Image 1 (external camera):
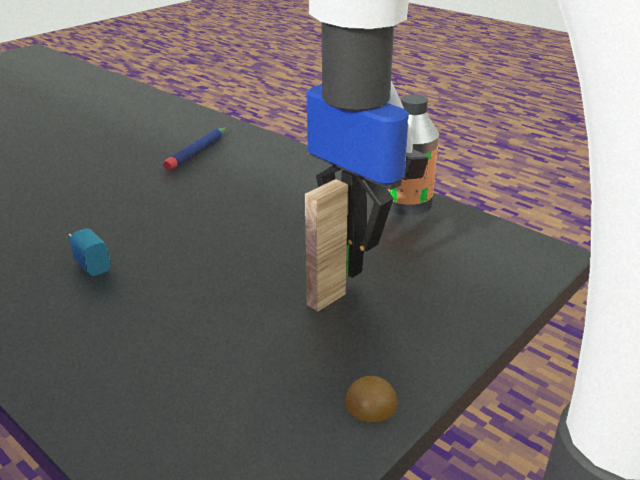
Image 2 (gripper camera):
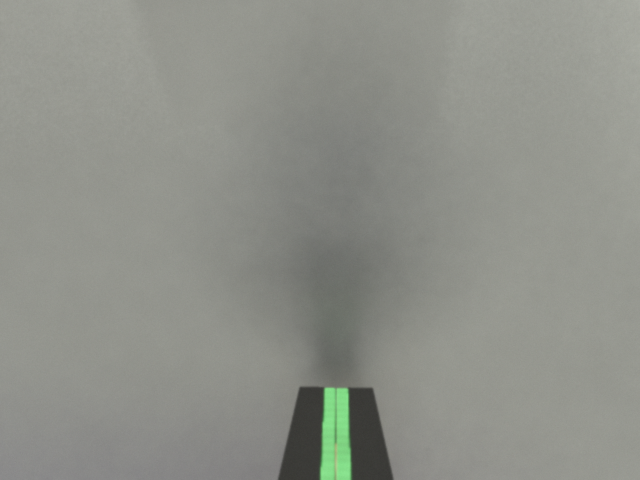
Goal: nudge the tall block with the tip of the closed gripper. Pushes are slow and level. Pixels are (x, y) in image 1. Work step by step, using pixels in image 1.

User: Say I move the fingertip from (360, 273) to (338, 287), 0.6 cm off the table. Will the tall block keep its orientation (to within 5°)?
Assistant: Center of mass: (326, 247)
The line of the push goes through the center of mass.
That leaves almost no lever to turn it.
Answer: Yes.
